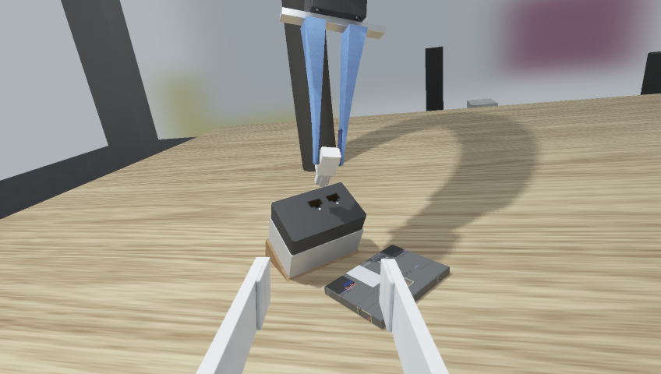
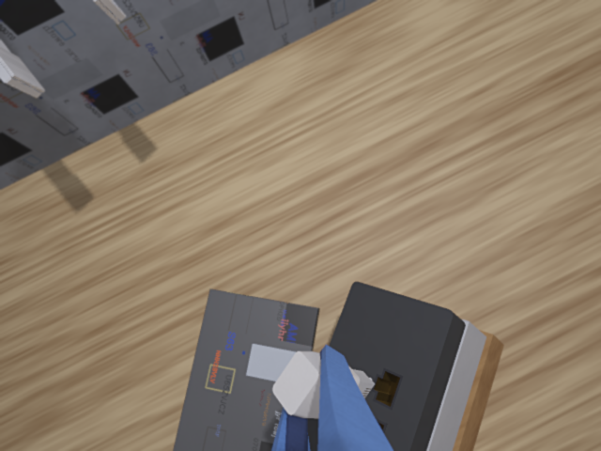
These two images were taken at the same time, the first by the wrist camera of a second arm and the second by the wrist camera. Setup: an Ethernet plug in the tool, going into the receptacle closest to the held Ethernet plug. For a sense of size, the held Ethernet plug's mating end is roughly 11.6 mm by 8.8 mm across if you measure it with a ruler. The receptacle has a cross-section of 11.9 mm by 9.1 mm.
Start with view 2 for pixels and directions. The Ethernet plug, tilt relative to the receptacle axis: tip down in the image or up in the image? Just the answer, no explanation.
Up
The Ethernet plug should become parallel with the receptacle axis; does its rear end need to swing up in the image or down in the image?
Up
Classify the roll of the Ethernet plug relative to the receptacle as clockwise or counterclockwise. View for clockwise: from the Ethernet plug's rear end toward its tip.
Clockwise
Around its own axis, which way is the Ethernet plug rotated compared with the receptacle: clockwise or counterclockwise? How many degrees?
Clockwise, 19°
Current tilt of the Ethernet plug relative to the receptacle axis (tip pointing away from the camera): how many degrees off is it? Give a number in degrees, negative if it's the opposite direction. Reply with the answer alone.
-6
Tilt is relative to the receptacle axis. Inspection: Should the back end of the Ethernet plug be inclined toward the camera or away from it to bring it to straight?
The back end should be inclined 6° toward the camera.
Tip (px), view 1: (321, 182)
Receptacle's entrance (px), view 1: (315, 202)
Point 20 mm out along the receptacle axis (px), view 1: (317, 187)
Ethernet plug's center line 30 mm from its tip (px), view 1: (329, 158)
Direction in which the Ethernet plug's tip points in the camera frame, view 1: [-0.24, 0.67, 0.71]
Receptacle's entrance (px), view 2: (387, 388)
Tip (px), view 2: (359, 390)
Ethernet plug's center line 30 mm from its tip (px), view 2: (309, 384)
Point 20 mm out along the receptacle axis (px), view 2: (367, 382)
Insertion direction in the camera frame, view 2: [0.53, 0.38, 0.75]
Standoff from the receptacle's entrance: 25 mm
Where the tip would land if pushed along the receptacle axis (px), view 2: (386, 396)
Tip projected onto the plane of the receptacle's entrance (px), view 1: (317, 201)
